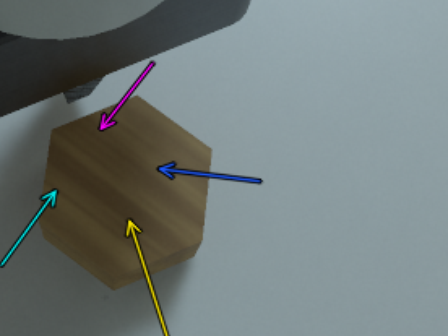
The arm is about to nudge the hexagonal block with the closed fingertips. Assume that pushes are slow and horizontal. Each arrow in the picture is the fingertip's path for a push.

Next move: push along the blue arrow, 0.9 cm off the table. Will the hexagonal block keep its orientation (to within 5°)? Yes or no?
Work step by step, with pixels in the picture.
The push goes from [259, 181] to [160, 168].
In the picture, it goes mostly left.
The center of mass is at [125, 195]. Projected to the push's height, it's at [124, 199].
The push's line passes above the center of mass.
Pushing left, above the center of mass, turns it counterclockwise.
Answer: No
